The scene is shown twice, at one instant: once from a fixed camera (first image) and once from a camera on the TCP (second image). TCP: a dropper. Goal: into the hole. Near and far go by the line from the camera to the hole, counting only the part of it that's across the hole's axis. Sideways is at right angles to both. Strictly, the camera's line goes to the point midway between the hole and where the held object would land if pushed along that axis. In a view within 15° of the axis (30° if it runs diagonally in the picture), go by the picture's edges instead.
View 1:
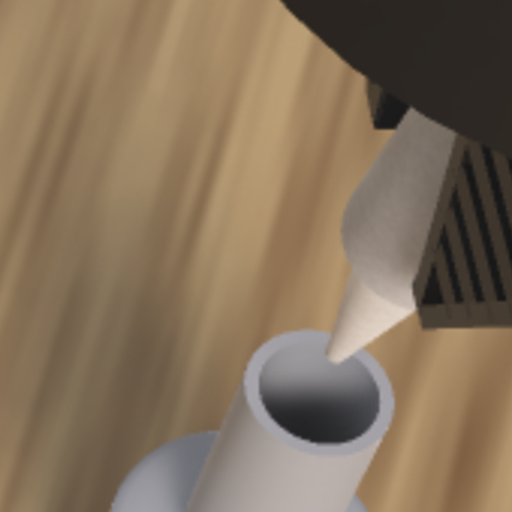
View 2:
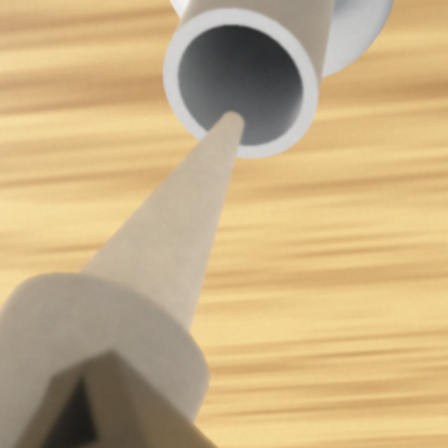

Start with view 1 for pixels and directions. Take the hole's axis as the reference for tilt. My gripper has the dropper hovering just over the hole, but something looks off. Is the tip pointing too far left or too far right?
Too far left.
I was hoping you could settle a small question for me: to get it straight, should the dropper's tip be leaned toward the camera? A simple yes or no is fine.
Yes
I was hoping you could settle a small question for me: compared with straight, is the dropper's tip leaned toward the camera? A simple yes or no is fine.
No
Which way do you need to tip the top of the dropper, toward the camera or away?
away
